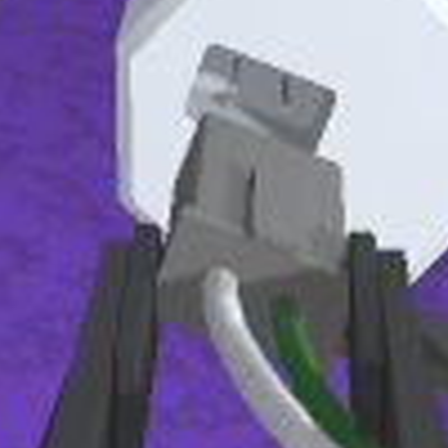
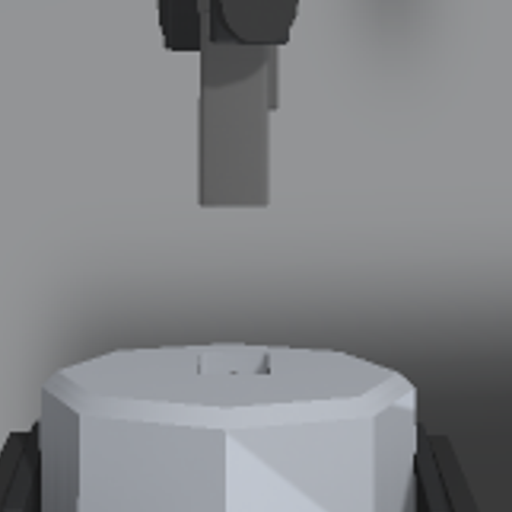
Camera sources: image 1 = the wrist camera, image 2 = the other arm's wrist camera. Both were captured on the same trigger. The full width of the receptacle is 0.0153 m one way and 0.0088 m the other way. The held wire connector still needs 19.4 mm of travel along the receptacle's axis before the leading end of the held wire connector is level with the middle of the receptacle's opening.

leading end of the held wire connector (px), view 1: (258, 175)
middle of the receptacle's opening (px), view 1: (259, 103)
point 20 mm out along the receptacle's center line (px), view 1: (256, 177)
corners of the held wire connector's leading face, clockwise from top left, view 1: (203, 108), (344, 164), (312, 243), (172, 187)
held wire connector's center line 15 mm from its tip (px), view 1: (255, 242)
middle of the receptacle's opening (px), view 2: (233, 363)
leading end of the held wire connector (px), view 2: (233, 203)
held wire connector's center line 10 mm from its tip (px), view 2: (234, 123)
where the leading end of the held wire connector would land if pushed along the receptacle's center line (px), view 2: (233, 363)
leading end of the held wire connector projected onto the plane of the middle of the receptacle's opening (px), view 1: (261, 104)

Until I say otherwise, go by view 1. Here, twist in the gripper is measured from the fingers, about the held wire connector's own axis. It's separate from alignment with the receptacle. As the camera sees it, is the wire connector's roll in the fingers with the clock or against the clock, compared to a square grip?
with the clock

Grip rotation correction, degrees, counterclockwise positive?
+20°

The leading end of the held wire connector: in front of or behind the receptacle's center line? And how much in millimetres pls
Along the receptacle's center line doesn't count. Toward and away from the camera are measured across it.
0.1 mm behind

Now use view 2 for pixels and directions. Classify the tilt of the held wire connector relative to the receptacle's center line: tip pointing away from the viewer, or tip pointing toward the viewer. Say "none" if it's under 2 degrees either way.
none
